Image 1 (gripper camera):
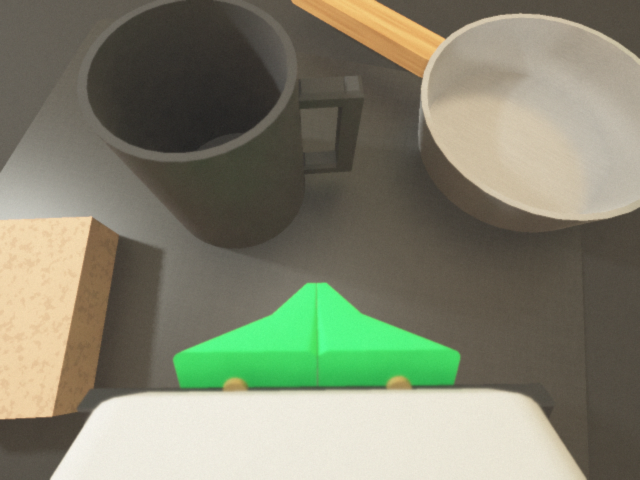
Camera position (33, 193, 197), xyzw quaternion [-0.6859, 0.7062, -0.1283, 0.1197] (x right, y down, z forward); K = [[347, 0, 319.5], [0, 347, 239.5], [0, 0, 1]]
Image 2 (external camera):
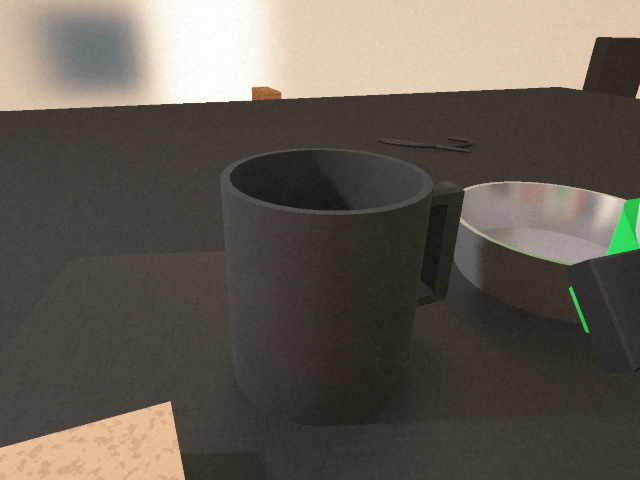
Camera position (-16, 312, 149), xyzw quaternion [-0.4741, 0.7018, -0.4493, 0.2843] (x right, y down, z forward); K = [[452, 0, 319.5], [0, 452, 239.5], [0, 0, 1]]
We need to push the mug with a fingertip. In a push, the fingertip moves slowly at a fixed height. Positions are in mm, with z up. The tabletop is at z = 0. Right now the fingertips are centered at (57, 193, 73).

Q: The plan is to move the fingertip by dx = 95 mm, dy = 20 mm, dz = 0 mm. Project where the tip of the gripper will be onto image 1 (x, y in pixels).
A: (267, 90)

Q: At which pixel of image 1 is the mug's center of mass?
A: (235, 149)

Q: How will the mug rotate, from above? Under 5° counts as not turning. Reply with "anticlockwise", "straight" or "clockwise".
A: anticlockwise

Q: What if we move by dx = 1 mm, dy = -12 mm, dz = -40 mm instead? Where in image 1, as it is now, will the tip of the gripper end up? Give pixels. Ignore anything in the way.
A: (343, 311)

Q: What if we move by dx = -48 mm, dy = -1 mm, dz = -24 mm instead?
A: (323, 436)
